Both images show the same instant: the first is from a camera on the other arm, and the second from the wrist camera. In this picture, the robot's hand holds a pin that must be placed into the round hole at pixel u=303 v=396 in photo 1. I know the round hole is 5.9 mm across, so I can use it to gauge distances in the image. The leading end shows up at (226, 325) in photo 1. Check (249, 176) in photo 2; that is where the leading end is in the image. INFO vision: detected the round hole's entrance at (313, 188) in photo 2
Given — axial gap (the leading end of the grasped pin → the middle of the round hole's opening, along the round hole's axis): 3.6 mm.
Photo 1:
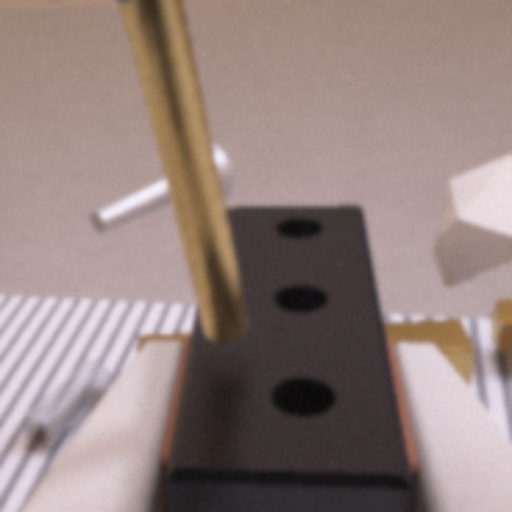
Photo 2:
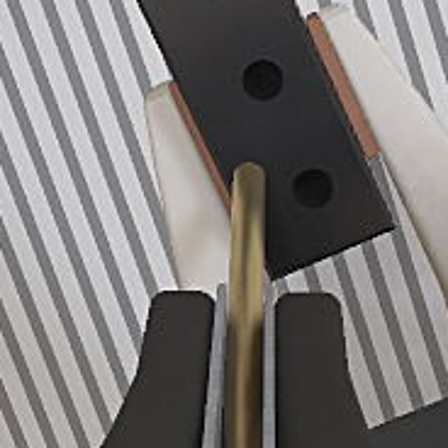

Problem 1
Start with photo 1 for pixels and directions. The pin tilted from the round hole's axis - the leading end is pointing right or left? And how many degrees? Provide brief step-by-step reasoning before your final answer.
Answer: Leading end at (226, 325)
30 mm back along its center line: (160, 42)
If it were straight, that would be at (212, 3)
The difference has a component of 46.6 px left
At about 13.27 px/mm, that's 46.6 / 13.27 = 3.5 mm
Its back end leans asin(3.5 / 30) = 7° that way, so its leading end points right
Final answer: 7 degrees right
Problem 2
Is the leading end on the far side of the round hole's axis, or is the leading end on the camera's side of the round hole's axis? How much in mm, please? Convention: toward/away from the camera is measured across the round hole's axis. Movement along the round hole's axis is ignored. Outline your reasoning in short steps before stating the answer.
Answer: Photo 1: leading end at (226, 325), round hole at (303, 396)
Photo 2: leading end at (249, 176), round hole at (313, 188)
Let g be the gap along the axis, d the offset away from photo 1's camera, and s the offset to the right in photo 1
s ≈ -7.0 mm
In photo 1 it looks 6.5 mm out along the axis: 0.79 g + 0.61 d + 0.03 s = 6.5
In photo 2 it looks -3.0 mm out along the axis: 0.24 g - 0.92 d - 0.3 s = -3.0
Solving: g = 3.5 mm, d = 6.5 mm
Final answer: 6.5 mm to the far side
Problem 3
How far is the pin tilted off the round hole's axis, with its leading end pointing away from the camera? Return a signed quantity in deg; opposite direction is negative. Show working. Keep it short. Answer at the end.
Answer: If it were straight, the pin would be seen about 57° from end-on
It's seen about 44° from end-on
Its back end leans 57 - 44 = 13° towards the camera, so its leading end points away from the camera
Final answer: 13
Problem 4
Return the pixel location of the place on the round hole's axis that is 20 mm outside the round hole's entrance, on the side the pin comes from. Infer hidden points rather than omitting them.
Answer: (305, 194)
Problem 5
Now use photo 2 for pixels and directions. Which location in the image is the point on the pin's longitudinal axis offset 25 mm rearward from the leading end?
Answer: (246, 273)
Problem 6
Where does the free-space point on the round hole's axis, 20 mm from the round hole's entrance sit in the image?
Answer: (318, 225)
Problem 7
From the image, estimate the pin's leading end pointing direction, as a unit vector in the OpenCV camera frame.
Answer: [0.03, -0.49, 0.87]
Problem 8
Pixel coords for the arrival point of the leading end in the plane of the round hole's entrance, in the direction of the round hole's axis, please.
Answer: (249, 170)
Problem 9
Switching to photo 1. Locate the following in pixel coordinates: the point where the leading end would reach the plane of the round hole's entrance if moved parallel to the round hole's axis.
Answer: (227, 356)
